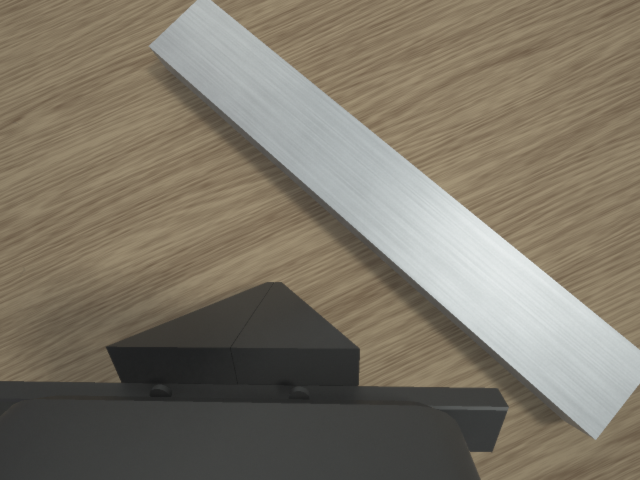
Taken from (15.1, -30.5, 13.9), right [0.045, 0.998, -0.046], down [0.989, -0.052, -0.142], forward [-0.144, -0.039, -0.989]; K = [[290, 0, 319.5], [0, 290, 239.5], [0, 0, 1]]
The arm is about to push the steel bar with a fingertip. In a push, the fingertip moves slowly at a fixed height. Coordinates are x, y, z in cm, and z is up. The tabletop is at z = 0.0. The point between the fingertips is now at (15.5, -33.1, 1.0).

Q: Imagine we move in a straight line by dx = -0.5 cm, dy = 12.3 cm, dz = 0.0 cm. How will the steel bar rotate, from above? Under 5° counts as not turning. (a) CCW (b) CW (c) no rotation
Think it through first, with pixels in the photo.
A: The push goes from (275, 292) to (561, 268).
In the photo, it goes mostly right.
The center of mass is at (369, 190).
The push's line passes below the center of mass.
Pushing right, below the center of mass, turns it counterclockwise.
Answer: a

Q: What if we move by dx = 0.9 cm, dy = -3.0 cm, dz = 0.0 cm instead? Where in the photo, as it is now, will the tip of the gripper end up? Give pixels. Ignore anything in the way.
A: (209, 315)
